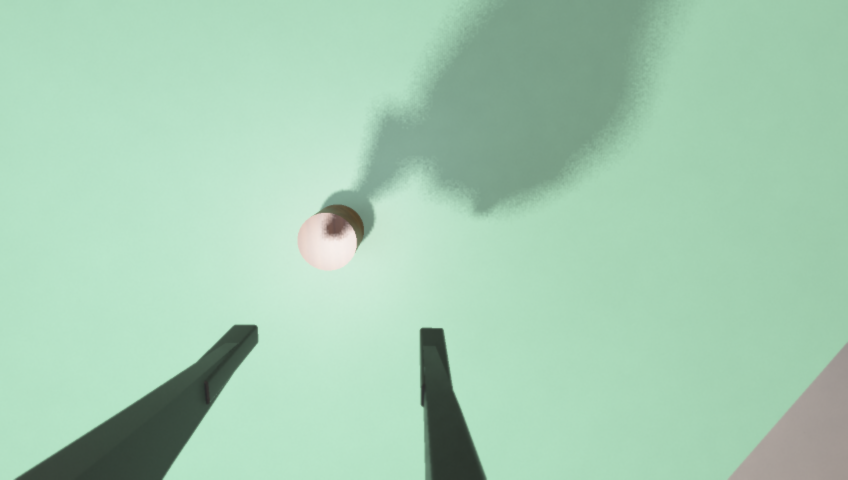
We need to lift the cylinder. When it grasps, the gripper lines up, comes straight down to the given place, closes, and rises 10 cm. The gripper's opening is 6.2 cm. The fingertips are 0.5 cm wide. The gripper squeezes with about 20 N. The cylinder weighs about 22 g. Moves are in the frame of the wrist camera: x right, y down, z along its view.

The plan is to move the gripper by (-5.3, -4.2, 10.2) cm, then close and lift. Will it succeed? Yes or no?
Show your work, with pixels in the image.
Open fingertips: (237, 230) and (337, 232)
Their height above the table: 2.1 cm
Way in: a finger hits the cylinder at (333, 232).
Answer: No

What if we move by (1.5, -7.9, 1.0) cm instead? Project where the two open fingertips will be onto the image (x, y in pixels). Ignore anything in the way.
(304, 136) and (455, 140)

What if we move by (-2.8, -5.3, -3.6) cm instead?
(116, 182) and (325, 188)

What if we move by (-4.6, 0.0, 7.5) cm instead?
(228, 304) and (339, 306)
